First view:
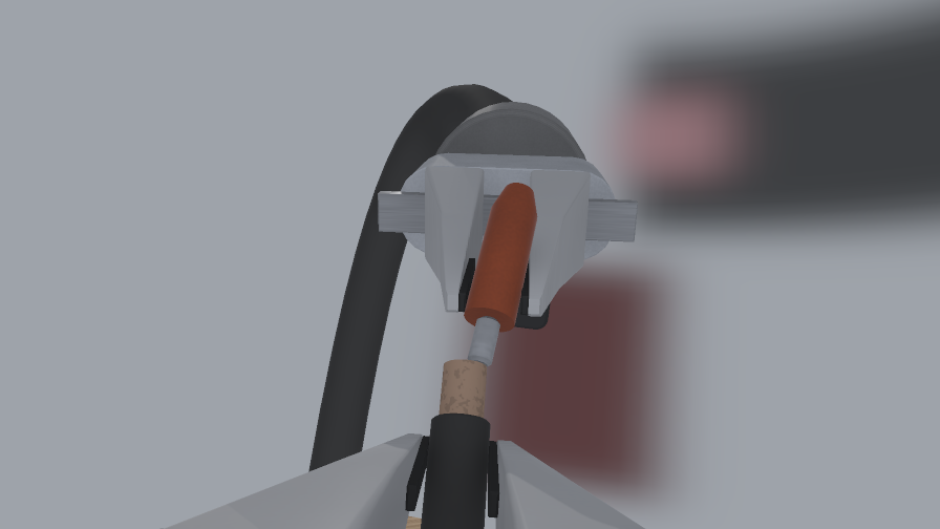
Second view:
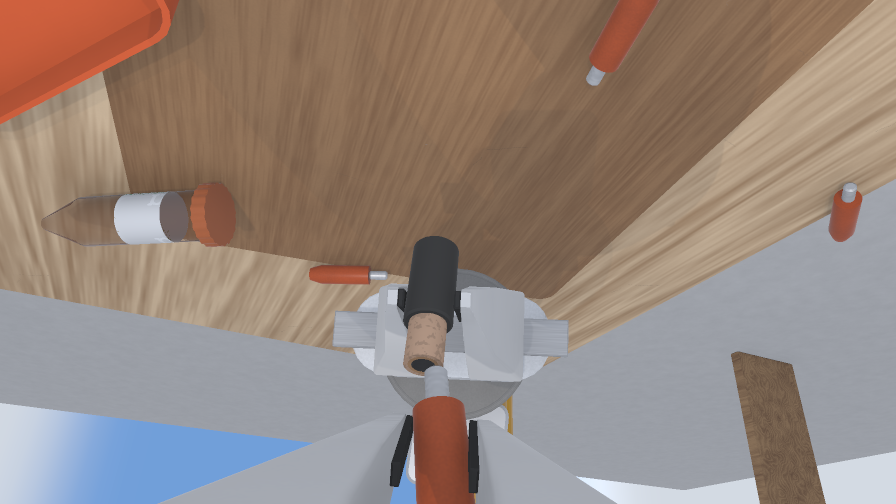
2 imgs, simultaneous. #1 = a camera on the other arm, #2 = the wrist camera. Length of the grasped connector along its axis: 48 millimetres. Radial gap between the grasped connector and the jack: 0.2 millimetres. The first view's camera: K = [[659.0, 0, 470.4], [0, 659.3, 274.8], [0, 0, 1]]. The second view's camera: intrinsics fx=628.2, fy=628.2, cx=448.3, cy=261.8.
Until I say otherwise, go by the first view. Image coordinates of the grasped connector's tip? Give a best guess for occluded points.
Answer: x=478, y=364
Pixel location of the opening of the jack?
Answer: x=465, y=366
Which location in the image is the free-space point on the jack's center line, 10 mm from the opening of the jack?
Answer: x=468, y=324
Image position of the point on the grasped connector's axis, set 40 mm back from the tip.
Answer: x=513, y=217
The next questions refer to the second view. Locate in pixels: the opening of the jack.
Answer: x=423, y=365
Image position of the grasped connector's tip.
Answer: x=435, y=369
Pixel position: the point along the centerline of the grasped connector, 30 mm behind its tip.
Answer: x=444, y=491
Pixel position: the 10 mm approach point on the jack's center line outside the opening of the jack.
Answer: x=418, y=403
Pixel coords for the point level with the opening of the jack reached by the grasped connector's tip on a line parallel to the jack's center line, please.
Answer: x=435, y=368
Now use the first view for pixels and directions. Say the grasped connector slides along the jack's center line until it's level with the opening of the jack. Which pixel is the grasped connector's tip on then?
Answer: x=478, y=366
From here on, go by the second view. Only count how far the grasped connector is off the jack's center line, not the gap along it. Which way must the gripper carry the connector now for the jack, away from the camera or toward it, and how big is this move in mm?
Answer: Toward the camera, 0.7 mm.
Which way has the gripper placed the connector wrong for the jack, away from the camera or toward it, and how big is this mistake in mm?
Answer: Away from the camera, 0.7 mm.
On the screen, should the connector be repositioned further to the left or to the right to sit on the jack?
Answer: It should be repositioned further to the left.
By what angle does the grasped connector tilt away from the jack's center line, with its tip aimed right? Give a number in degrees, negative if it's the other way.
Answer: -8
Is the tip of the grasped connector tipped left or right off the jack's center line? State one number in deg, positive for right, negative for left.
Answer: -8
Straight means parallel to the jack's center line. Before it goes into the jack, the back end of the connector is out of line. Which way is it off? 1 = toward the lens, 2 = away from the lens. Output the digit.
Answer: 1
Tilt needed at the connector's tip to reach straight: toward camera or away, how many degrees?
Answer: Toward, 4°
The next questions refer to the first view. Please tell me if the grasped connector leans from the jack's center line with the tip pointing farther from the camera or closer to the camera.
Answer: closer
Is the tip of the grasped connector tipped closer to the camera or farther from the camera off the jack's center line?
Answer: closer
